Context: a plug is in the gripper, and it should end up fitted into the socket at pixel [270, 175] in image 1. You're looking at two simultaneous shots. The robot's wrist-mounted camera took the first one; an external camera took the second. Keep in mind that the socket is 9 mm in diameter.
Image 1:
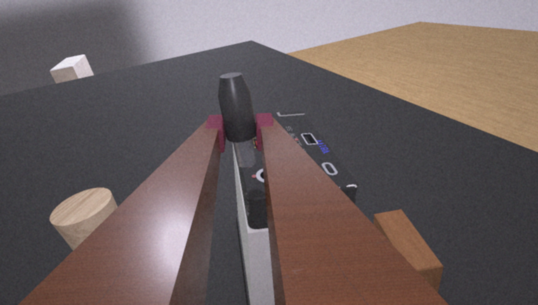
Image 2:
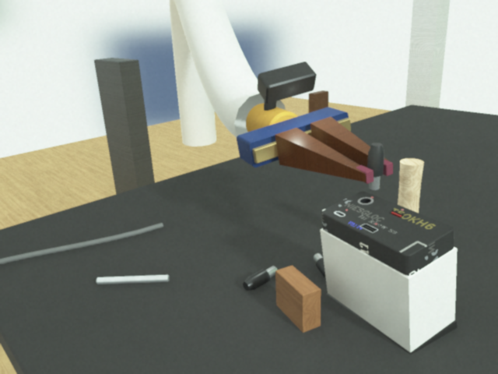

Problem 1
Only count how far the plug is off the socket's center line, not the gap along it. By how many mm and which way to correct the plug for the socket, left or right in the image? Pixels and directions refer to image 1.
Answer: 9.9 mm right

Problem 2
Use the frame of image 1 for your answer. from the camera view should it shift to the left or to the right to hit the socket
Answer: to the right

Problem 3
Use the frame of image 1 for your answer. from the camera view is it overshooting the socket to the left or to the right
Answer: to the left

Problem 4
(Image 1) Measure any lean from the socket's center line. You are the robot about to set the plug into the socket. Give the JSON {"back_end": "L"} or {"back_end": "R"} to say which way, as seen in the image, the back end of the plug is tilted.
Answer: {"back_end": "L"}

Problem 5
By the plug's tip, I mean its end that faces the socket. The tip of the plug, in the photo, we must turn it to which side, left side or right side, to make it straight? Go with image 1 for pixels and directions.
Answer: left

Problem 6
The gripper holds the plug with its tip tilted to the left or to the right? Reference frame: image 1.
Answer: The tip is tilted to the right.

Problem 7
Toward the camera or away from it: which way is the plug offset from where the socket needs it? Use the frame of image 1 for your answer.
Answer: Toward
